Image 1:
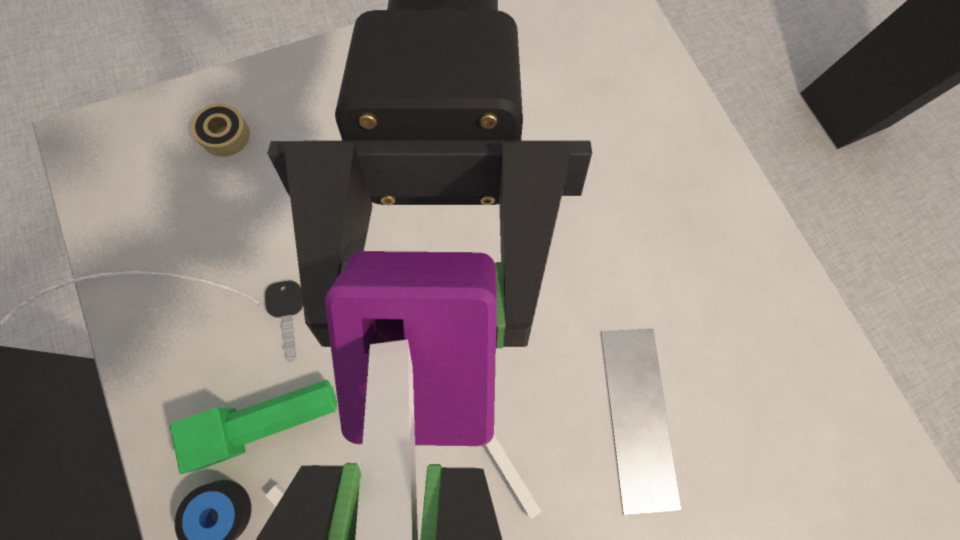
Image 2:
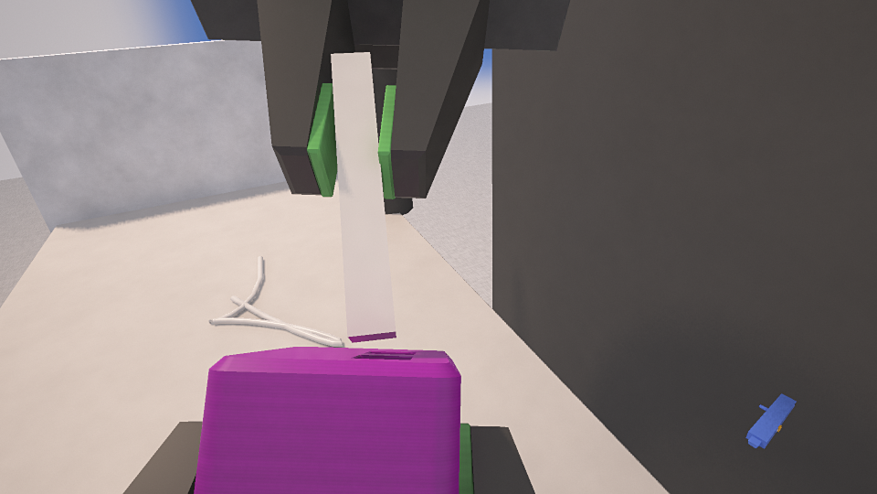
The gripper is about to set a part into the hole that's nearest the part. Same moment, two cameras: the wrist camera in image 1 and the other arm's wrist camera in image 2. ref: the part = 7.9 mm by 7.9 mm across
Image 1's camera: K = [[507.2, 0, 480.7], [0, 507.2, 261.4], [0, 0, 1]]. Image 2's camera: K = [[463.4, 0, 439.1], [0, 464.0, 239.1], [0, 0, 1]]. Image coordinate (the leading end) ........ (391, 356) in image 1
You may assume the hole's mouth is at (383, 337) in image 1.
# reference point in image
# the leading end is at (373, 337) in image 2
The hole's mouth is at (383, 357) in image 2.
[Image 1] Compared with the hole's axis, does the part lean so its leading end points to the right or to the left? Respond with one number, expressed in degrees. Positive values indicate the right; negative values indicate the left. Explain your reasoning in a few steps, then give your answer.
Leading end at (391, 356)
30 mm back along its center line: (389, 478)
If it were straight, that would be at (358, 461)
The difference has a component of 35.2 px to the right
At about 6.2 px/mm, that's 35.2 / 6.2 = 5.7 mm
Its tail end leans asin(5.7 / 30) = 11° that way, so its leading end points to the left
Final answer: -11
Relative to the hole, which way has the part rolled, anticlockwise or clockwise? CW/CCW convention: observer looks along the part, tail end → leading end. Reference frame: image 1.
Anticlockwise
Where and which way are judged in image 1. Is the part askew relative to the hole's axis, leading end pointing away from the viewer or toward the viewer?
Toward
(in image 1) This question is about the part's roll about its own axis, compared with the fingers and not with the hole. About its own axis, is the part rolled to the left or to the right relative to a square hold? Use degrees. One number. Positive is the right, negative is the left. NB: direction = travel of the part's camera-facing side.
-4
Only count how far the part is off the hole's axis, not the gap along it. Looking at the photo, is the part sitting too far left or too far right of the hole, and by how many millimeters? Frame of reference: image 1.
Too far right, 3.0 mm
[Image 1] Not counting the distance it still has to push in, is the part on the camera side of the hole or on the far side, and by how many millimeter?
On the far side, 1.8 mm.
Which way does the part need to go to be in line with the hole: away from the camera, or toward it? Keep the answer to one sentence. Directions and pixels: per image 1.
It needs to go toward the camera.
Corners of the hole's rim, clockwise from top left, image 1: (360, 319), (402, 319), (404, 355), (364, 354)
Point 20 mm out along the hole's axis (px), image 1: (362, 395)
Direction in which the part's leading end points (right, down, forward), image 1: [-0.14, -0.51, 0.85]
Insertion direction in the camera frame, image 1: [0.01, -0.39, 0.92]
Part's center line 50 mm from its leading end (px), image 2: (354, 92)
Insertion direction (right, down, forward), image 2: [-0.03, 0.98, -0.19]
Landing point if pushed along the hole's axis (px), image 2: (372, 355)
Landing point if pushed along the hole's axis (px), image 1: (394, 348)
